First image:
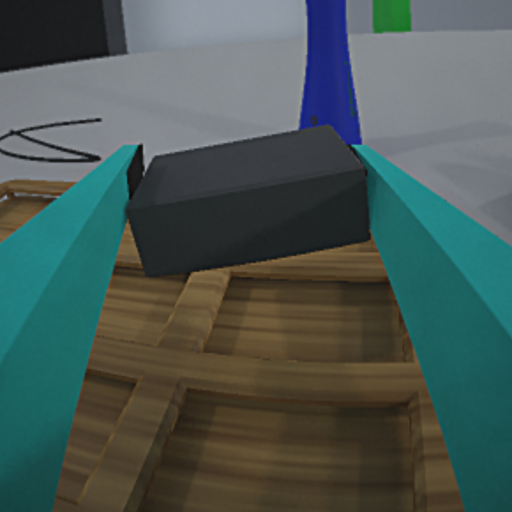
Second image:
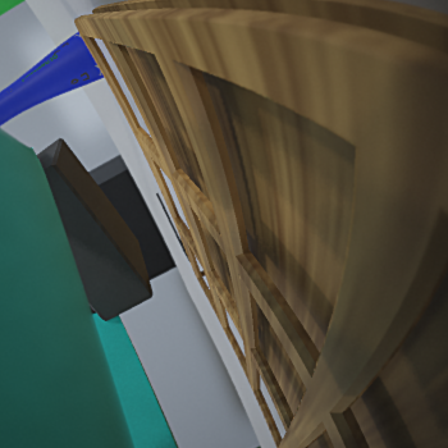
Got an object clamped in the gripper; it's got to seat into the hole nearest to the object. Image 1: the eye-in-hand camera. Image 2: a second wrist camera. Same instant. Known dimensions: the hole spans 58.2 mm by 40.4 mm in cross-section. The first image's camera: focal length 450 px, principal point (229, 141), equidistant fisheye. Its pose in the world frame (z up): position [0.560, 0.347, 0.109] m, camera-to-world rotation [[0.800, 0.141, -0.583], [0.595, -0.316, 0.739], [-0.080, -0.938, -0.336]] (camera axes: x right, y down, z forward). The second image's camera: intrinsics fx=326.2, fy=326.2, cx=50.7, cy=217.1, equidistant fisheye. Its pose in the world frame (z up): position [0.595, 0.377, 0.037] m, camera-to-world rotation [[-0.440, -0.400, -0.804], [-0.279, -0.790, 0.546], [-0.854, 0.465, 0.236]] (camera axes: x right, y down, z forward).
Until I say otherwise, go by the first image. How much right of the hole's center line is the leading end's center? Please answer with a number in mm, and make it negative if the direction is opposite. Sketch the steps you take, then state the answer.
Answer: Leading end at (254, 228), hole at (307, 308)
Gap along the axis ≈ 30.3 mm
Pushed straight in, it lands at (260, 311)
Its miss has a component of 47.7 px left
Scale that way ≈ 3.24 px/mm
Offset = 47.7 / 3.24 = 14.7 mm
=> -14.7
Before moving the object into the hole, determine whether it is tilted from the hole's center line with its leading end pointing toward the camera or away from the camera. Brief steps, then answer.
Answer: If it were straight, the object would be seen about 59° from end-on
It's seen about 63° from end-on
Its tail end leans 63 - 59 = 4° away from the camera, so its leading end points toward the camera
=> Toward
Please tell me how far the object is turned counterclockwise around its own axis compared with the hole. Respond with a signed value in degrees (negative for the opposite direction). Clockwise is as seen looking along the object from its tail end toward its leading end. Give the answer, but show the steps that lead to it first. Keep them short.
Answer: Across its leading end, its midline runs from (161, 243) to (349, 210)
Matched to the hole, that would run from (166, 233) to (352, 220)
So it's rolled about 12° counterclockwise
=> 12
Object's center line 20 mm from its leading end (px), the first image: (241, 160)
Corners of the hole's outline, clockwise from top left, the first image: (229, 266), (395, 271), (407, 358), (199, 347)
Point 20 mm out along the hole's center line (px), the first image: (308, 256)
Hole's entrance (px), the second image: (166, 132)
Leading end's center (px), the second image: (106, 211)
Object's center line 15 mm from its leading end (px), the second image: (71, 233)
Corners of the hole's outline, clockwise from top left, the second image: (111, 46), (154, 60), (217, 229), (172, 172)
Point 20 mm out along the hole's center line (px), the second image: (113, 161)
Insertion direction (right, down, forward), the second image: [0.85, -0.46, -0.24]
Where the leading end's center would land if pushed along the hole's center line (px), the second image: (183, 169)
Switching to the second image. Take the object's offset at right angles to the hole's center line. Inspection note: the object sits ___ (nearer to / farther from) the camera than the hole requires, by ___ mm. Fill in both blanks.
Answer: Farther from, 5.8 mm
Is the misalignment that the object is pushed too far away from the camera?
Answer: Yes
